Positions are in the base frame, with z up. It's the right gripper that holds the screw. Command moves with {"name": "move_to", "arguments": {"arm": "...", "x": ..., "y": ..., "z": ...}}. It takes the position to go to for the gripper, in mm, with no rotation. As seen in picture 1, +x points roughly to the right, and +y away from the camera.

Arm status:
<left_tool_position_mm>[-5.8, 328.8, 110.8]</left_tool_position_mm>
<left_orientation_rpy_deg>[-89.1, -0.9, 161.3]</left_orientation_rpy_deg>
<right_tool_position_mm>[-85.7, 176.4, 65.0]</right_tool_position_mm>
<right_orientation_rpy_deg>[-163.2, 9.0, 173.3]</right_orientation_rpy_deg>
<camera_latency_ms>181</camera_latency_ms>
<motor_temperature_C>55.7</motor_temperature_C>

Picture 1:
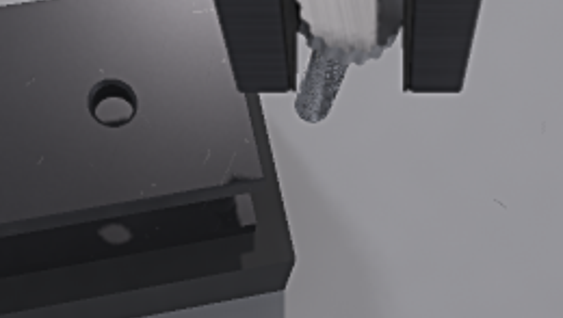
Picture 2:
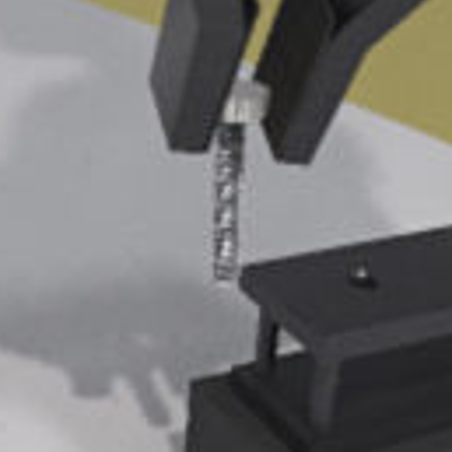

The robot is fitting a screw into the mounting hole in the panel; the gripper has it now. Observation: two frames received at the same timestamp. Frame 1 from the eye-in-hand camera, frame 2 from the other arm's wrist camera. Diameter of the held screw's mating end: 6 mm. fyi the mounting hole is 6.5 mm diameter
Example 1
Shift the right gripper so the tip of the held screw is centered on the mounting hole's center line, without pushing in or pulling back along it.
{"name": "move_to", "arguments": {"arm": "right", "x": -117.3, "y": 179.7, "z": 65.0}}
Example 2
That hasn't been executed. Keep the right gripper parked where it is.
{"name": "move_to", "arguments": {"arm": "right", "x": -85.7, "y": 176.4, "z": 65.0}}
